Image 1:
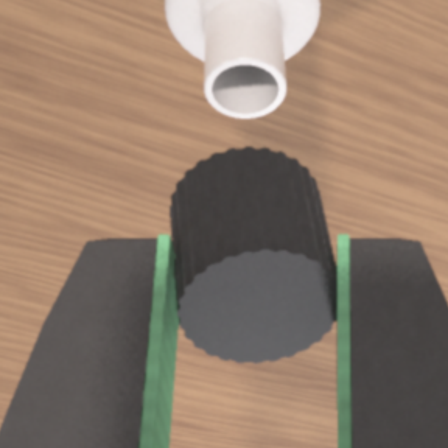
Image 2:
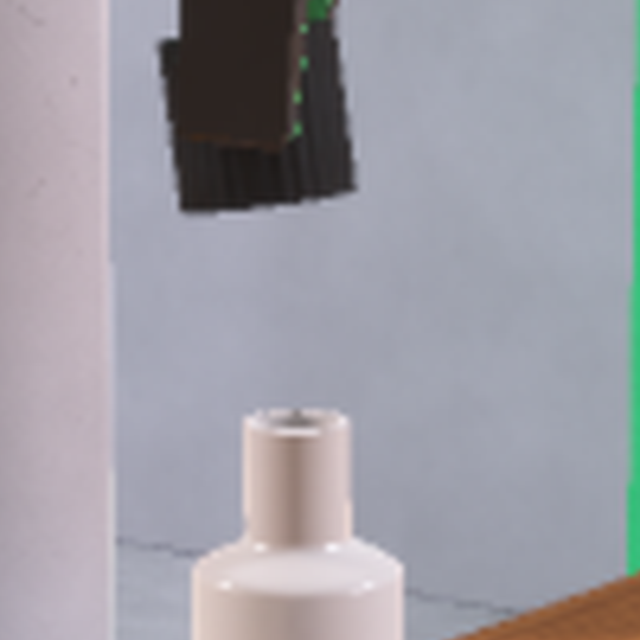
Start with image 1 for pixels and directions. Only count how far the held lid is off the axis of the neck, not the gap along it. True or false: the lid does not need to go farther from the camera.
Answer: False
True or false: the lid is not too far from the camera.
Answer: True
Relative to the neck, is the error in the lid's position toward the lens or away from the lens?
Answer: Toward the lens
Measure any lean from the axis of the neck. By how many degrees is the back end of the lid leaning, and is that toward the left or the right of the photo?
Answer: 4.6°, toward the right.
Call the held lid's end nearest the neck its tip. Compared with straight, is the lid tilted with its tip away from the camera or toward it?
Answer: It's tilted with its tip away from the camera.
